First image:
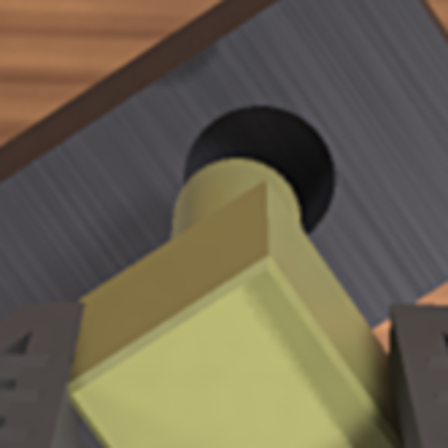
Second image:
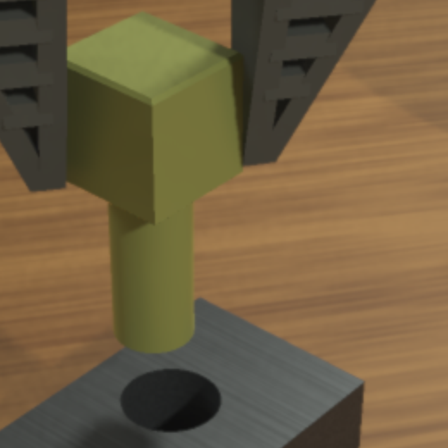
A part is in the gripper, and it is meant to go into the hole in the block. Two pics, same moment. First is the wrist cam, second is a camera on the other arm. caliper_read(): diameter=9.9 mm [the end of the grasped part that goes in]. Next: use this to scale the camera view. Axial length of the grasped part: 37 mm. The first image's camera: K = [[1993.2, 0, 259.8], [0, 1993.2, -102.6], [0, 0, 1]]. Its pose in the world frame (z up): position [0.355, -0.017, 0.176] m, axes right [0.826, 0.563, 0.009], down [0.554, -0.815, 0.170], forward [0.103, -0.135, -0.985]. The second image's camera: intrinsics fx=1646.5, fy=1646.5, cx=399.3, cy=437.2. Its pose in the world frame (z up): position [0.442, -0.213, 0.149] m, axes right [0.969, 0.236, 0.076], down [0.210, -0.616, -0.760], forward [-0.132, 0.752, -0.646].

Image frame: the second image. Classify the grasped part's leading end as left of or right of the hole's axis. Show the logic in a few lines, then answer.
Tip at [153, 328], hole at [170, 399]
Gap along the axis ≈ 11.4 mm
Pushed straight in, it lands at [155, 400]
Its miss has a component of 15.3 px left
Scale that way ≈ 7.93 px/mm
Offset = 15.3 / 7.93 = 1.9 mm
Answer: left
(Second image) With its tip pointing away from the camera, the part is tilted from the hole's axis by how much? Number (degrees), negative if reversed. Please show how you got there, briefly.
Tip at [153, 328]
30 mm back along its center line: [148, 111]
If it were straight, that would be at [148, 111]
The difference has a component of 0.0 px away from the camera
At about 4.52 px/mm, that's 0.0 / 4.52 = 0.0 mm
Its rear end leans asin(0.0 / 30) = 0° that way
Answer: 0
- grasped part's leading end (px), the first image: [236, 220]
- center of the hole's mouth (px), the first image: [259, 179]
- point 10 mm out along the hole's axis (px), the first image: [260, 218]
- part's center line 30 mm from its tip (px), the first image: [235, 375]
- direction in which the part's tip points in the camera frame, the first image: [-0.01, -0.17, 0.99]
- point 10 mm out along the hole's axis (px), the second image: [169, 337]
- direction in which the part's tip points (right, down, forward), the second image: [-0.08, 0.76, 0.65]
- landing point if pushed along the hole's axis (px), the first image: [236, 175]
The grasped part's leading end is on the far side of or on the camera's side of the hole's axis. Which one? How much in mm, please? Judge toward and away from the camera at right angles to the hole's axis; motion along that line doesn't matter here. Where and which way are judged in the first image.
camera's side, 0.4 mm
